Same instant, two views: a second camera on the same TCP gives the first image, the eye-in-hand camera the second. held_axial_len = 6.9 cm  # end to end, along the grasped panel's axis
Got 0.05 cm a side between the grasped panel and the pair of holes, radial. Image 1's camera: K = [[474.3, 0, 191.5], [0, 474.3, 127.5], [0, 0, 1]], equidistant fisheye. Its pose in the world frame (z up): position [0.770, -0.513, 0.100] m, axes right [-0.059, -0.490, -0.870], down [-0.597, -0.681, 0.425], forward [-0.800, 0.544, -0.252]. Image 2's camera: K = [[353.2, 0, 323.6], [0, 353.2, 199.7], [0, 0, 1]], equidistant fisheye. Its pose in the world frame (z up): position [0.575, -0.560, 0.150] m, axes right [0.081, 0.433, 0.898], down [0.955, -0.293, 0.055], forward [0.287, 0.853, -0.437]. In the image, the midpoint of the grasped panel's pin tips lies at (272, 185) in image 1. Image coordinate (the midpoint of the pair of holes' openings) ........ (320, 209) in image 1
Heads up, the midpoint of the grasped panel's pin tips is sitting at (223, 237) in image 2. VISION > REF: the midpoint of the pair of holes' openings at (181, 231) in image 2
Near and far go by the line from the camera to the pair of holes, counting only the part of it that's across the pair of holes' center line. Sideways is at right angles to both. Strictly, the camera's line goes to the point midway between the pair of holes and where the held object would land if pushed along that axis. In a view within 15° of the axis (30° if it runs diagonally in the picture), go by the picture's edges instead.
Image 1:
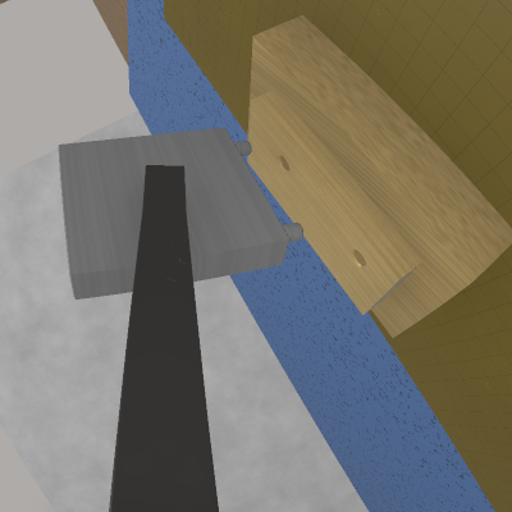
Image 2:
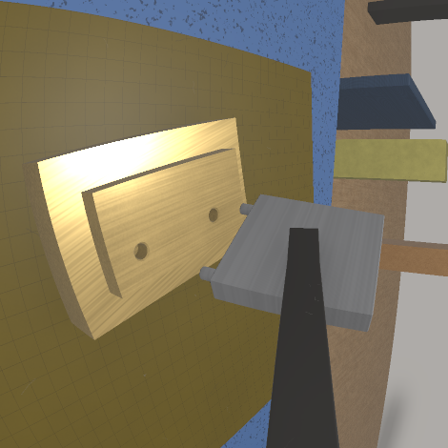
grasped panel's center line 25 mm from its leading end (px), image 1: (201, 196)
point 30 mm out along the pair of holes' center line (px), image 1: (247, 253)
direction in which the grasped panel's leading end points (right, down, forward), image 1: [0.96, -0.10, 0.25]
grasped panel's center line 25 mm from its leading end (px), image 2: (276, 248)
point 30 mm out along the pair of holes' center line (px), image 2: (232, 240)
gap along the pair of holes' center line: 11 mm
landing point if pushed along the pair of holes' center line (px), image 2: (205, 234)
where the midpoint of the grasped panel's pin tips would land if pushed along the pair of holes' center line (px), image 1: (298, 170)

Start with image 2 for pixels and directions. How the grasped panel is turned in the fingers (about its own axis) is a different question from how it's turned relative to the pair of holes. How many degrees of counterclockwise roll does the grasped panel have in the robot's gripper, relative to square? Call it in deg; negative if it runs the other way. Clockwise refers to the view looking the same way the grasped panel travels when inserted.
1

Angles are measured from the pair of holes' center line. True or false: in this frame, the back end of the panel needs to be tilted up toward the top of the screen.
True

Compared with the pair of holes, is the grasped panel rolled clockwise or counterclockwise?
counterclockwise

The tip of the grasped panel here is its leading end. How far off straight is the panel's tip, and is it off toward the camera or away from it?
19°, toward the camera

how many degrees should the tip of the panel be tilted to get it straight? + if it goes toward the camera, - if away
-19°

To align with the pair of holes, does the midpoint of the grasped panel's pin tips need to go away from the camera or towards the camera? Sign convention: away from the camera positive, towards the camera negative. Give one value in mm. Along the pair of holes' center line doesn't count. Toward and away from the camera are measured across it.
-16

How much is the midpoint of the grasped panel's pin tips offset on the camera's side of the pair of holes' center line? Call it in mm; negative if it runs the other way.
-16
